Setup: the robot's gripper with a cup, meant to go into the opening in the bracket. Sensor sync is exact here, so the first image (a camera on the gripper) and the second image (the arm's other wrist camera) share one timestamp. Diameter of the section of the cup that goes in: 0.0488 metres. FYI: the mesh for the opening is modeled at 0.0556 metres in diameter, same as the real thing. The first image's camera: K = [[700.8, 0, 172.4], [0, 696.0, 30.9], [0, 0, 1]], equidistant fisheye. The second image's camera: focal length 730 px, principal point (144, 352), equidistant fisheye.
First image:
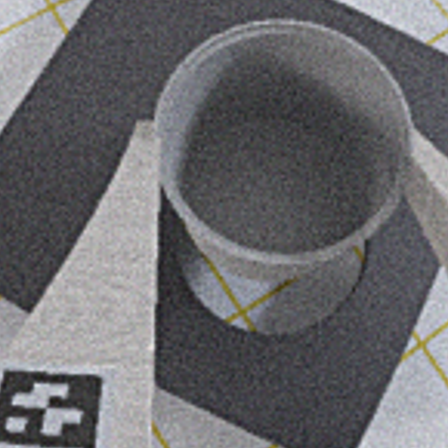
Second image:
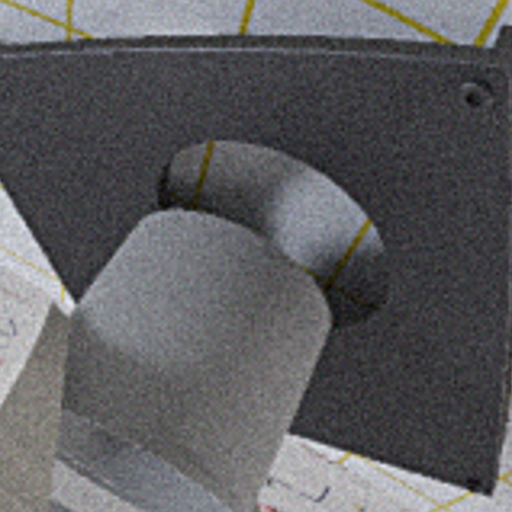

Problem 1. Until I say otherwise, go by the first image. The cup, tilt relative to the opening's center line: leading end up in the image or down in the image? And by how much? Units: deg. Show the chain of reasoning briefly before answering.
Leading end at (268, 196)
30 mm back along its center line: (278, 161)
If it were straight, that would be at (287, 165)
The difference has a component of 4.2 px up in the image
At about 3.98 px/mm, that's 4.2 / 3.98 = 1.1 mm
Its rear end leans asin(1.1 / 30) = 2° that way, so its leading end points down in the image
Final answer: 2° down

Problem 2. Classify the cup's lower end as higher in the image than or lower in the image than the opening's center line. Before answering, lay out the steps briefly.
Leading end at (268, 196), opening at (275, 238)
Gap along the axis ≈ 7.9 mm
Pushed straight in, it lands at (264, 202)
Its miss has a component of 36.0 px up in the image
Scale that way ≈ 3.36 px/mm
Offset = 36.0 / 3.36 = 10.7 mm
Final answer: Higher

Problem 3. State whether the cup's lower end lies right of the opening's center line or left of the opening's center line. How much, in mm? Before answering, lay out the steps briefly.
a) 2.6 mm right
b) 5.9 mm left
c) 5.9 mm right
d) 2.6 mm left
Leading end at (268, 196), opening at (275, 238)
Gap along the axis ≈ 7.9 mm
Pushed straight in, it lands at (264, 202)
Its miss has a component of 9.1 px left
Scale that way ≈ 3.45 px/mm
Offset = 9.1 / 3.45 = 2.6 mm
Final answer: d

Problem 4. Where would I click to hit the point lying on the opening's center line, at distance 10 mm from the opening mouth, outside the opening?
(281, 231)

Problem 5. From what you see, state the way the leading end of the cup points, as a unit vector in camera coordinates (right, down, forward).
[0.05, 0.49, 0.87]

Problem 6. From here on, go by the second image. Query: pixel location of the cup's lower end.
(228, 285)

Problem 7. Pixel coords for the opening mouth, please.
(268, 243)

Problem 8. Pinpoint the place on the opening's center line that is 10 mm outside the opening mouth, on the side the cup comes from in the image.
(248, 276)

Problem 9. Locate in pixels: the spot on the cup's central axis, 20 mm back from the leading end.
(187, 358)

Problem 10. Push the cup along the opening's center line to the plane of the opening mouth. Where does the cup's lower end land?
(244, 261)

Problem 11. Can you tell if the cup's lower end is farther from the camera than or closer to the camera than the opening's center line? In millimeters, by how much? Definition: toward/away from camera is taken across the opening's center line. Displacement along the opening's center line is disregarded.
10.8 mm farther

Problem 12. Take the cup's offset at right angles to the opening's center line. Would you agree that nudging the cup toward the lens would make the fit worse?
No
